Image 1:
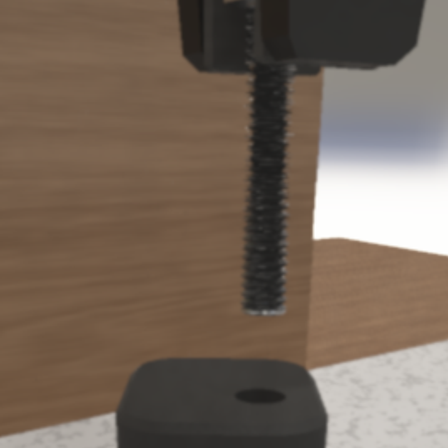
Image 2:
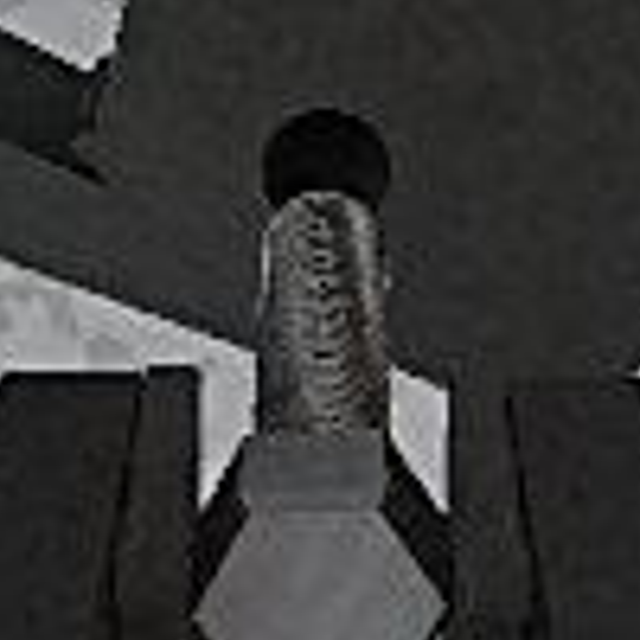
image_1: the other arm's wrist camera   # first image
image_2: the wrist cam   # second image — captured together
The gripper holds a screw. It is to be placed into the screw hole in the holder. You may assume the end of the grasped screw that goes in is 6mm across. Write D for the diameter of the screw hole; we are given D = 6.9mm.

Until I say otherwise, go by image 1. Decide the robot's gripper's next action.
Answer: It's lined up and straight, so guide it straight in.
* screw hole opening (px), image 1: (260, 396)
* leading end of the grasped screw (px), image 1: (262, 311)
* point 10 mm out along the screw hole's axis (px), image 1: (262, 320)
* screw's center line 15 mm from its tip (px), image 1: (267, 184)
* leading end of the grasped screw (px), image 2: (324, 245)
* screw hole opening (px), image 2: (325, 171)
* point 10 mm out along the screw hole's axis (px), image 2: (324, 236)
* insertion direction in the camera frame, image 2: [-0.01, -0.40, 0.92]
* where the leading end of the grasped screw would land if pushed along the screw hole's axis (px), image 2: (325, 171)
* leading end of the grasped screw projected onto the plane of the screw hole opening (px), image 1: (260, 396)
